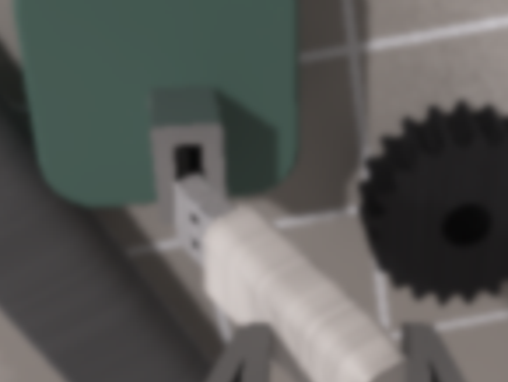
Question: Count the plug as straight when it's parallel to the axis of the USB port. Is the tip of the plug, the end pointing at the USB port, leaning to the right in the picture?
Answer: No
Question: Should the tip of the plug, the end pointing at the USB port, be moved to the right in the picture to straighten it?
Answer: Yes
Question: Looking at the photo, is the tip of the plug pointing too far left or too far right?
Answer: It's pointing too far left.
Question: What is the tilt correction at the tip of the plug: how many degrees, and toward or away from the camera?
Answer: 11° away from the camera
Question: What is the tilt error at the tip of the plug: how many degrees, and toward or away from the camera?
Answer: 11° toward the camera
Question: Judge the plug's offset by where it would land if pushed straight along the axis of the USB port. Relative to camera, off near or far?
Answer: Near
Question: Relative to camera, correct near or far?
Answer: Far
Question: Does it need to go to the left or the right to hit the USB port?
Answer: right
